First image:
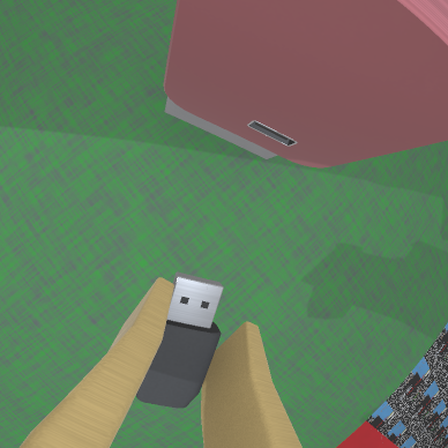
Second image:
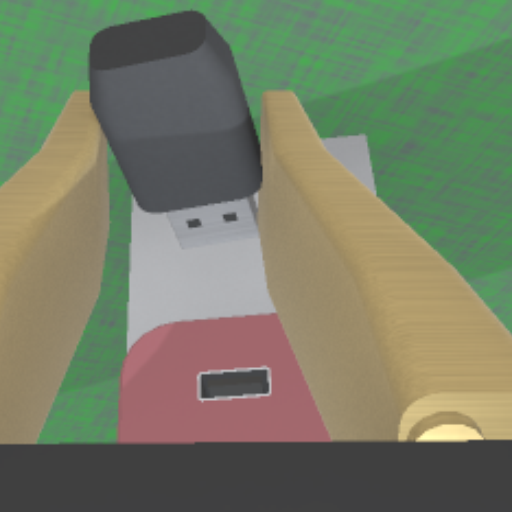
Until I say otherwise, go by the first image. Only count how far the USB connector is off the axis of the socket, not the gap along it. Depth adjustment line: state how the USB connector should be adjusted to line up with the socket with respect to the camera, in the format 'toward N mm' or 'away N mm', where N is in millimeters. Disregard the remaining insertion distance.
toward 2.5 mm

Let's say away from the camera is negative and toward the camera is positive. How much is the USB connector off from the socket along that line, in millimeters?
-2.5 mm

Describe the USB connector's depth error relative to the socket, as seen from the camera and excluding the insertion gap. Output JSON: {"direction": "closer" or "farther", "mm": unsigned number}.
{"direction": "farther", "mm": 2.5}

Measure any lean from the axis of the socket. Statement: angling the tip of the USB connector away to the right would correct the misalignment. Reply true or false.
true

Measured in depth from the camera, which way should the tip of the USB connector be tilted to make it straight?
Away from the camera

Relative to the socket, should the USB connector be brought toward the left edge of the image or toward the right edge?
It should be brought toward the right edge.

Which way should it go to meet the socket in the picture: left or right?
Right

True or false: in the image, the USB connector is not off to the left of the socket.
False
